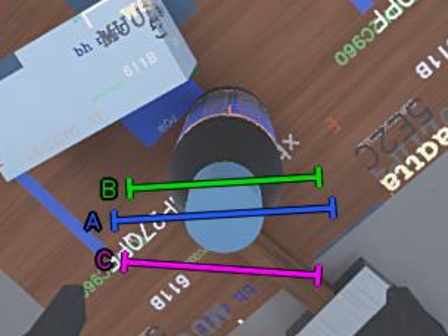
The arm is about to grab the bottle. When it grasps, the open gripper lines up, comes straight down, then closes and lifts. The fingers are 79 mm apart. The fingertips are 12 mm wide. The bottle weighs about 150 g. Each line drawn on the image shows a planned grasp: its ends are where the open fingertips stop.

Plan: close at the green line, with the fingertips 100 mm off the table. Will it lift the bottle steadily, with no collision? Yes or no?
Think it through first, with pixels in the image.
Open fingertips: (129, 188) and (318, 176)
Way in: clear.
The fingers overlap it by 36 mm from their tips.
Width at the pads: 43 mm
Once gripped, the pads press on it about 30° from head-on.
Weight: about 150 g
Center of mass: (227, 154), 0 mm horizontally from the middle of where it's gripped
The pads can hold that.
Answer: Yes
